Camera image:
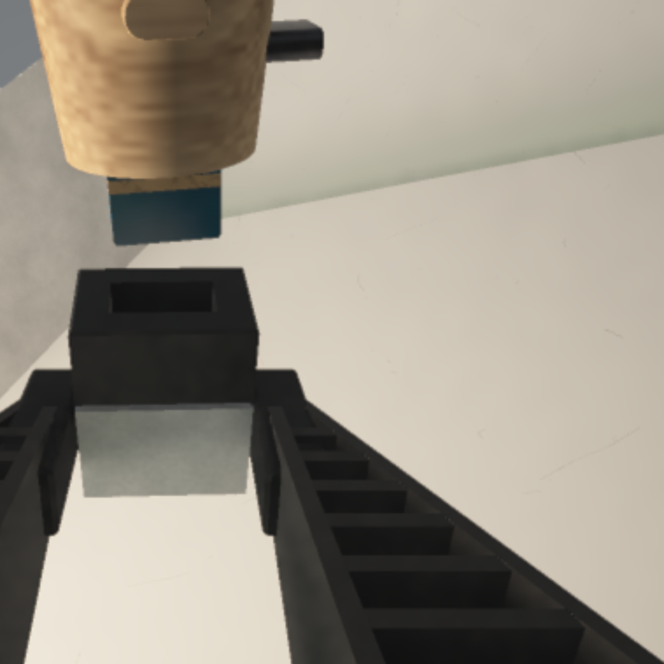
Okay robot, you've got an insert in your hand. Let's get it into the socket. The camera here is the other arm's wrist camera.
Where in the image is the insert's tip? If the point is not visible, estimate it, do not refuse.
(164, 231)
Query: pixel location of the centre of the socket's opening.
(162, 296)
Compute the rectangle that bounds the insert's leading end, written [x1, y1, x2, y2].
[113, 216, 218, 246]
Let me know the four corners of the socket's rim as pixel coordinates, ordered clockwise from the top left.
(110, 282), (212, 281), (217, 311), (108, 313)
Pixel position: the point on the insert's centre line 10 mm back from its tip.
(160, 132)
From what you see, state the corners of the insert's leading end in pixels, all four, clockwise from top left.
(113, 224), (209, 216), (218, 238), (116, 246)
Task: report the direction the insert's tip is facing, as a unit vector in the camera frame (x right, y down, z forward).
[0.04, 0.81, 0.59]
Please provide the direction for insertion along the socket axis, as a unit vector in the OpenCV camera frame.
[-0.01, 0.80, 0.61]
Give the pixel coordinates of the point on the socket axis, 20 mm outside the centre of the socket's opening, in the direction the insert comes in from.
(161, 107)
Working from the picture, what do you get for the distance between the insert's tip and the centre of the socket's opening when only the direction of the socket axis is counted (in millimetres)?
8
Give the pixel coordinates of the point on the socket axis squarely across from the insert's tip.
(162, 231)
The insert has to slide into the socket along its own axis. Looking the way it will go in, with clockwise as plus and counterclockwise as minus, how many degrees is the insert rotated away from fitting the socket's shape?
-4°
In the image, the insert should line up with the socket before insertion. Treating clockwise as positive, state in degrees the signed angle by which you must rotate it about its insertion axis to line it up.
+4°
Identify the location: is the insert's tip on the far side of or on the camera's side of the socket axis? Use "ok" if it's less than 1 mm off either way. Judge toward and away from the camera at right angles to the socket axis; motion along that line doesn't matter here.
ok
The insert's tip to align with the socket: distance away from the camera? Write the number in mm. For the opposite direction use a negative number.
0
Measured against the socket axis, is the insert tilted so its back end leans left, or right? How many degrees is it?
2° left
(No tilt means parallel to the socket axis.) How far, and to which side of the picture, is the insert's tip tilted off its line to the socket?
2° to the right
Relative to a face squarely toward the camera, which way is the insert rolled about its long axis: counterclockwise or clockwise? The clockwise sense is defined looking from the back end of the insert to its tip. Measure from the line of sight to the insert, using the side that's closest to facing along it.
counterclockwise
